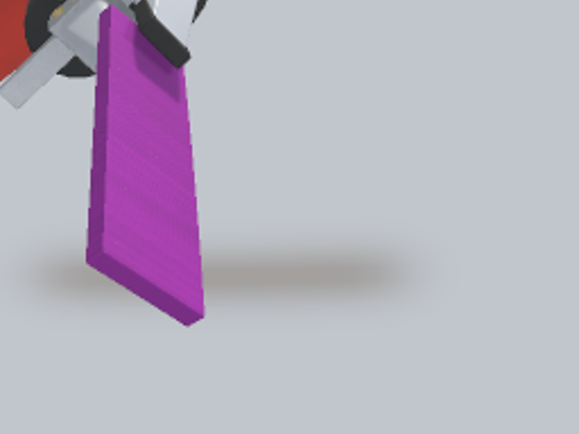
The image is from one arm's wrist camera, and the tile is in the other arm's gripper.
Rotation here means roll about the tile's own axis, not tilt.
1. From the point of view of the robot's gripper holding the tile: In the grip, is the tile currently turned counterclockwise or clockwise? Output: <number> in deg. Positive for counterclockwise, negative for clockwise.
-5

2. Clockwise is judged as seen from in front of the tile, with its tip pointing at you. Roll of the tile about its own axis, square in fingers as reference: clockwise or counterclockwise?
counterclockwise

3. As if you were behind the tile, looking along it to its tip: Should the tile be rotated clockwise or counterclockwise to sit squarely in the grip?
counterclockwise

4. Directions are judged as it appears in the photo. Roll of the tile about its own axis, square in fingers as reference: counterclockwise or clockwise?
counterclockwise
